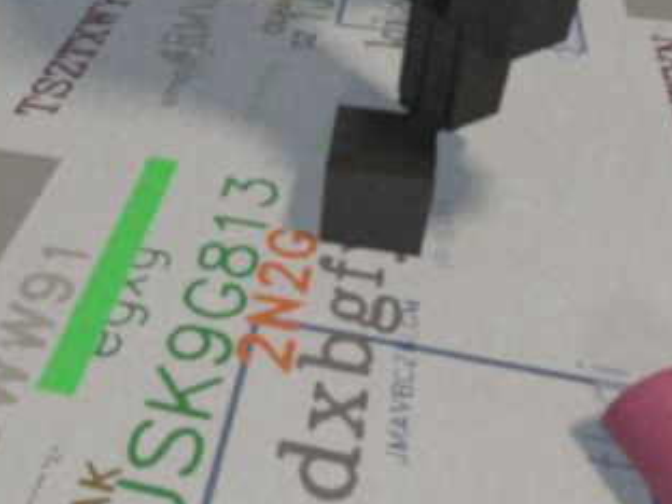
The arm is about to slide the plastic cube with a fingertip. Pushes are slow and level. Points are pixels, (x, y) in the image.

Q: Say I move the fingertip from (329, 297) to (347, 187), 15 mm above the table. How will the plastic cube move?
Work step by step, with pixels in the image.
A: In the image, it goes mostly up.
The center of mass is at (378, 179). Projected to the push's height, it's at (379, 167).
The push's line passes left of the center of mass.
Pushing up, left of the center of mass, turns it clockwise.
Answer: It slides, and turns clockwise by about 45° (seen from above).
